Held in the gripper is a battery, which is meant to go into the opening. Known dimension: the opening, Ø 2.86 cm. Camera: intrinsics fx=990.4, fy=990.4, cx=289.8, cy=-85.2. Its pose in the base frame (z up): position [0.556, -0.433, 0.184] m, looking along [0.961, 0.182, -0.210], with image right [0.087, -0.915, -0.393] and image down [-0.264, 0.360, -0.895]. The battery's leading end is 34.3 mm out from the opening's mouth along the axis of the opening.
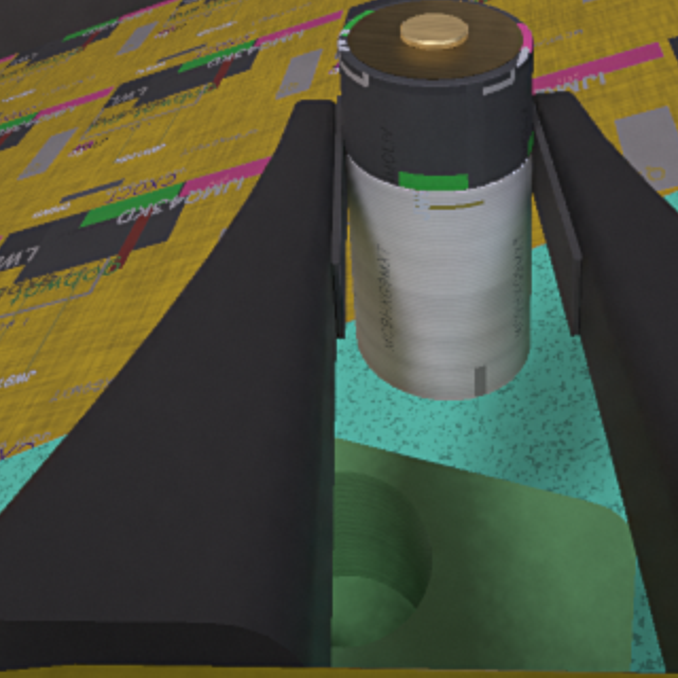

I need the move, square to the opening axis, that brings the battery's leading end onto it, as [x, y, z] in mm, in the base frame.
[-9.3, 16.4, 4.8]

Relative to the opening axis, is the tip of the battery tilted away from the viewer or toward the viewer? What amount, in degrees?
Toward, 1.4 degrees

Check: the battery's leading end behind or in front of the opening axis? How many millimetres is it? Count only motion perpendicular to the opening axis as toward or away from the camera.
Behind, 8.8 mm

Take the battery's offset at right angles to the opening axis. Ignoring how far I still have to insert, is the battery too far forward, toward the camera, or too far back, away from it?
It's too far back.

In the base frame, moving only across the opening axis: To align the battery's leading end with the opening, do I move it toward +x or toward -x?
-x

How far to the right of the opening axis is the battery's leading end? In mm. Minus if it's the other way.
17.4

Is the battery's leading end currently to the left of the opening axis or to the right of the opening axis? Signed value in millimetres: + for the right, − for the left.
17.4
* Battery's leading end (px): (442, 334)
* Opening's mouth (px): (340, 551)
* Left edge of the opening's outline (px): (249, 552)
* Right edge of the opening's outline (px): (432, 551)
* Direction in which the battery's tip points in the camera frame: [0.07, 0.94, 0.33]
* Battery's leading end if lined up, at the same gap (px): (326, 383)
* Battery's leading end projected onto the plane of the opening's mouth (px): (446, 499)
